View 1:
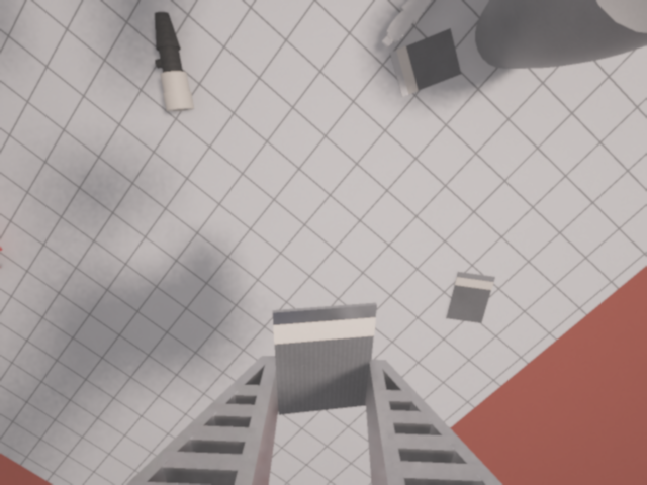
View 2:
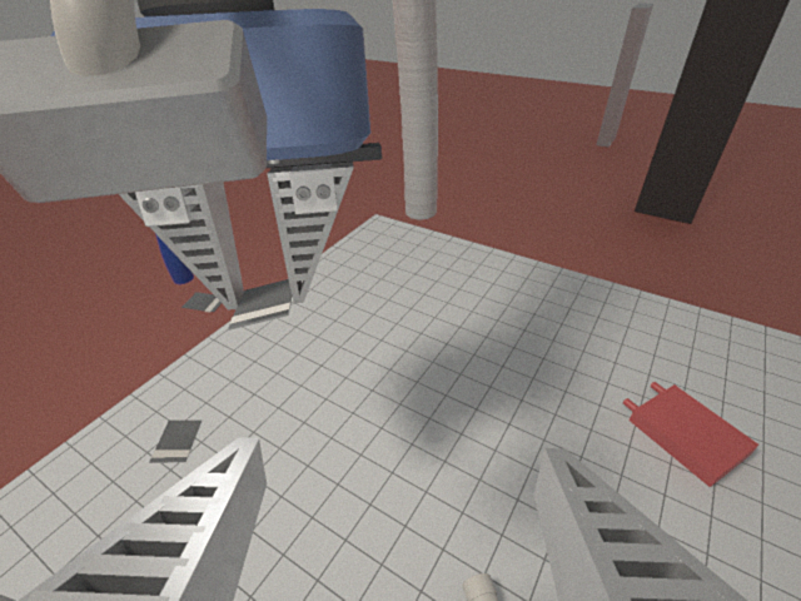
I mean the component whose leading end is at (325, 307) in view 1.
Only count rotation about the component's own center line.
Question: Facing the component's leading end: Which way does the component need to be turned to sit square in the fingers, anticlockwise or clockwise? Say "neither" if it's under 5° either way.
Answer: Clockwise
